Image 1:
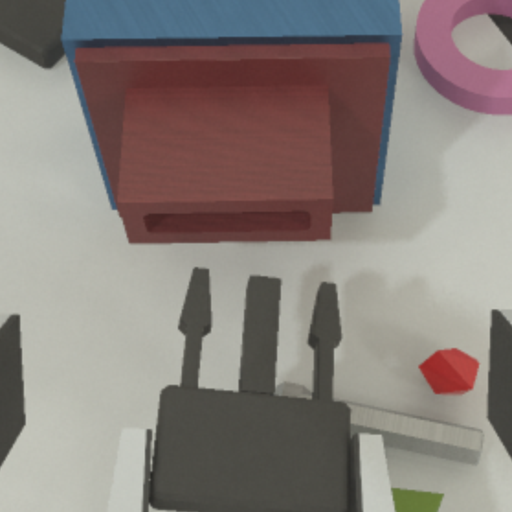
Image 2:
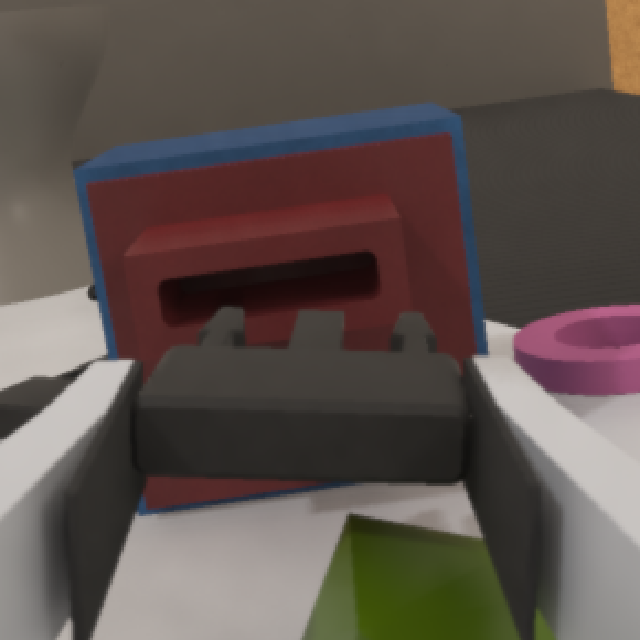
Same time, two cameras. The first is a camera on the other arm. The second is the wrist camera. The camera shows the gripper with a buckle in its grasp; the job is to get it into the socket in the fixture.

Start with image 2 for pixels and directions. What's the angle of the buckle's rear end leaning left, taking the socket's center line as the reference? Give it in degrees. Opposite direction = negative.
4

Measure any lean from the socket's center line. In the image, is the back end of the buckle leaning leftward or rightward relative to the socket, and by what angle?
Leftward, 4°

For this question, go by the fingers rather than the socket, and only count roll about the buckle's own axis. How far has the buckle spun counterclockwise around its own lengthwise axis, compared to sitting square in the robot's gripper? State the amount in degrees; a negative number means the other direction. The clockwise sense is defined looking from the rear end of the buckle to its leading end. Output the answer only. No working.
-1

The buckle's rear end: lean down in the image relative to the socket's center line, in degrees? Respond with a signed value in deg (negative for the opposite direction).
1

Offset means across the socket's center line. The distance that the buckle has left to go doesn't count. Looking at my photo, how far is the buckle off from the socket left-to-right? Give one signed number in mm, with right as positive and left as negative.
+7.8 mm

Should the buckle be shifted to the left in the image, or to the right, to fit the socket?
It should be shifted to the left.

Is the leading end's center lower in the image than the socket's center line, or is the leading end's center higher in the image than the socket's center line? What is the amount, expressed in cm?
Lower, 0.38 cm

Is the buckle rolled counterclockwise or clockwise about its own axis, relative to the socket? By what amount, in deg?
Clockwise, 9 degrees

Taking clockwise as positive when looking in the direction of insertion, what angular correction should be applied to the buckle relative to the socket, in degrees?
-9°

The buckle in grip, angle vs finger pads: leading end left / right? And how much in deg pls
Right, 4 degrees
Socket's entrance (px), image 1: [227, 222]
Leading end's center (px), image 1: [263, 282]
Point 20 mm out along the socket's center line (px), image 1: [226, 310]
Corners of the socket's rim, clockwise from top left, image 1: [142, 214], [311, 210], [310, 230], [147, 233]
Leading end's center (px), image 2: [321, 330]
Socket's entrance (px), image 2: [269, 289]
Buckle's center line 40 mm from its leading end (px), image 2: [303, 421]
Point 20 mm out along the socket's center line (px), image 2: [265, 319]
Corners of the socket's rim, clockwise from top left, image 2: [155, 280], [375, 249], [382, 298], [164, 329]
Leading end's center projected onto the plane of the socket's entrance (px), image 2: [320, 312]
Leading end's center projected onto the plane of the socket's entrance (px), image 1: [263, 233]

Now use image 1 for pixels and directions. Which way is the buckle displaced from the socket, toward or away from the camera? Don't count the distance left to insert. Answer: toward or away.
away

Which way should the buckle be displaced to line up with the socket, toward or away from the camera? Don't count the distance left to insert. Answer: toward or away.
toward

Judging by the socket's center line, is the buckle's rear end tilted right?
No

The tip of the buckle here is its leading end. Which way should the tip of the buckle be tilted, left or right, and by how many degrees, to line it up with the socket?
Left, 4 degrees
